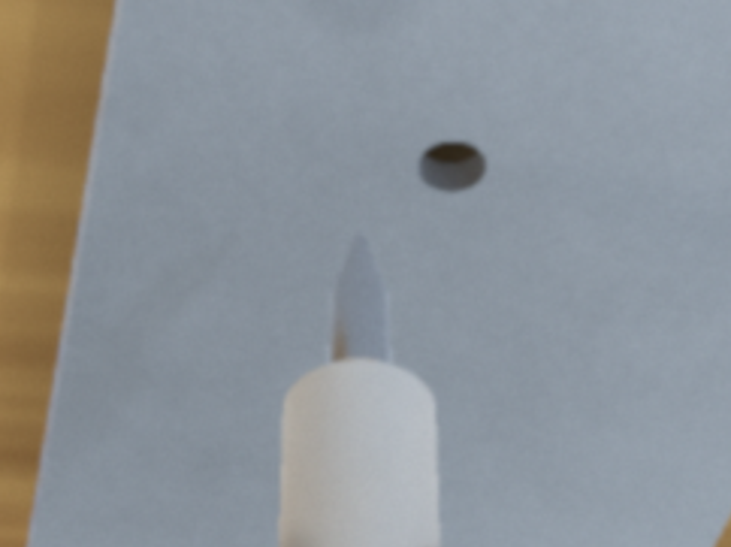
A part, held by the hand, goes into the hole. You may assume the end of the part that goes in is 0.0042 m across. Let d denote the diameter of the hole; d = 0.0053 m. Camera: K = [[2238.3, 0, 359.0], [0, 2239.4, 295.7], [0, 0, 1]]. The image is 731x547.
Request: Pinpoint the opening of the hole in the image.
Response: (452, 166)
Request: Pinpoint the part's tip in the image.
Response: (359, 233)
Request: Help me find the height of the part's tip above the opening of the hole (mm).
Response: 12
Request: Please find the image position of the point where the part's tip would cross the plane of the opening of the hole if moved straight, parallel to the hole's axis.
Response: (359, 120)
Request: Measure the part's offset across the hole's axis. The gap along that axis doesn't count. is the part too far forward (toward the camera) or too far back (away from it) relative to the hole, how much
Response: too far forward, 5 mm
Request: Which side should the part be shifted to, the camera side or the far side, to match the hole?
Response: The far side, 5 mm.
